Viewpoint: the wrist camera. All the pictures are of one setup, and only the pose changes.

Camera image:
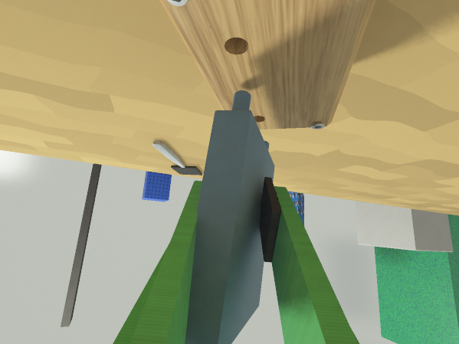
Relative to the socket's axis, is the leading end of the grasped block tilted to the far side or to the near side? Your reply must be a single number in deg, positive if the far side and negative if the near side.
1

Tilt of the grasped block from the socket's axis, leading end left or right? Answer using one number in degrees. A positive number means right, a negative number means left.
5

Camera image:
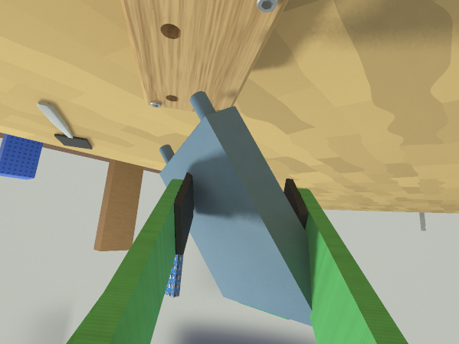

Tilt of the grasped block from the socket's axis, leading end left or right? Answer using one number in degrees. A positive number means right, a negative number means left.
-34

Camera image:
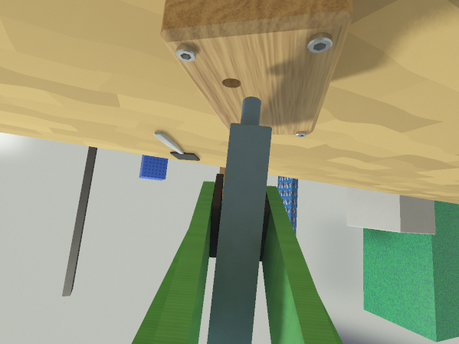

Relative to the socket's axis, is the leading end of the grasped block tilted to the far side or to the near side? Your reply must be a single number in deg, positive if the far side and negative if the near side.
-5

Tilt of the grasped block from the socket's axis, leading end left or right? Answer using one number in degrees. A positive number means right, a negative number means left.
1

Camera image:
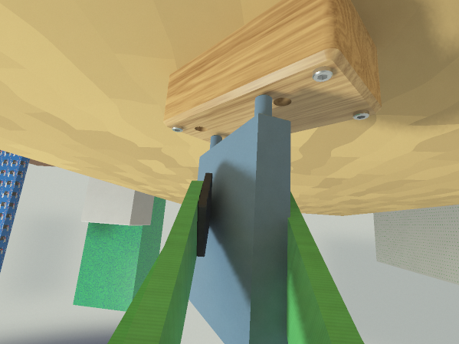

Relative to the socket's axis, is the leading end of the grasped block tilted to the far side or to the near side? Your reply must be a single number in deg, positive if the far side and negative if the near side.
0

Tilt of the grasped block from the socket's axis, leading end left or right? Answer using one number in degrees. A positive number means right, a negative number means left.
0

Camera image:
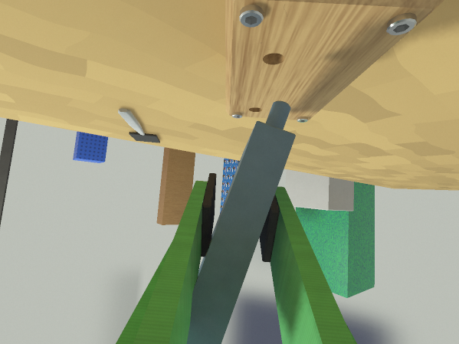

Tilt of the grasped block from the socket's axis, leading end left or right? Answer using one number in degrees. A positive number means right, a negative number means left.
17

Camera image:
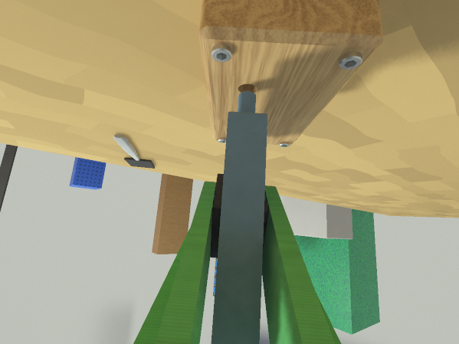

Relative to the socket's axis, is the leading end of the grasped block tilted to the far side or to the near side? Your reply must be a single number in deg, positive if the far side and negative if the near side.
0

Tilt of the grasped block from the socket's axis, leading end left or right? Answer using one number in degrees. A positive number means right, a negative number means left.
0

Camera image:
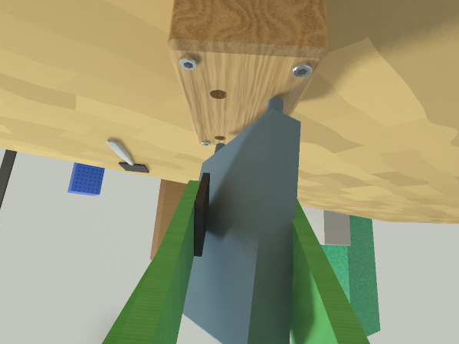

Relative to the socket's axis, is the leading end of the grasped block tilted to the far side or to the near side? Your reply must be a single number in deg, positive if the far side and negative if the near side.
9

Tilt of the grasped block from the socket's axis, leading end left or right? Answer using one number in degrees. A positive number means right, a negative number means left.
5

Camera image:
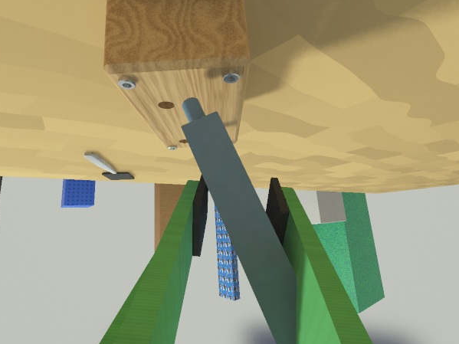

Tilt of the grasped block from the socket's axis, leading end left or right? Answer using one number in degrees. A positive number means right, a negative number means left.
-21
